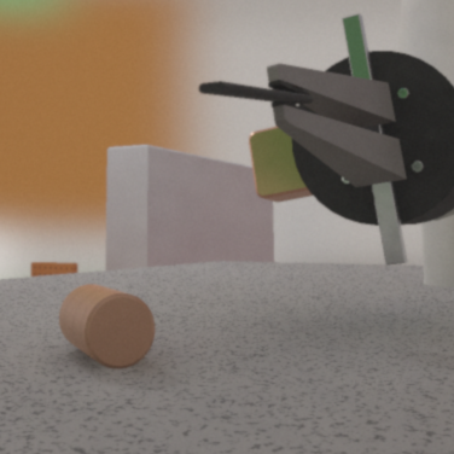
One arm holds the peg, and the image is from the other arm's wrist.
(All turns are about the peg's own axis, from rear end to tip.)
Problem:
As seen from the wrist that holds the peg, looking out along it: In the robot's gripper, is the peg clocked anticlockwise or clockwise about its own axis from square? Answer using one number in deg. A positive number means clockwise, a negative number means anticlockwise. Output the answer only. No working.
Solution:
-7
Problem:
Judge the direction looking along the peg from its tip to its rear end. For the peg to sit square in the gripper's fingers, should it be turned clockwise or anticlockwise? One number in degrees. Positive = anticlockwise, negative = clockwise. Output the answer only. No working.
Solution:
7
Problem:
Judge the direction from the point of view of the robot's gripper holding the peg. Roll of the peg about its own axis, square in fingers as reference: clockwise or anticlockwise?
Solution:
anticlockwise
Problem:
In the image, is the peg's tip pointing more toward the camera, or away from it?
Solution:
toward
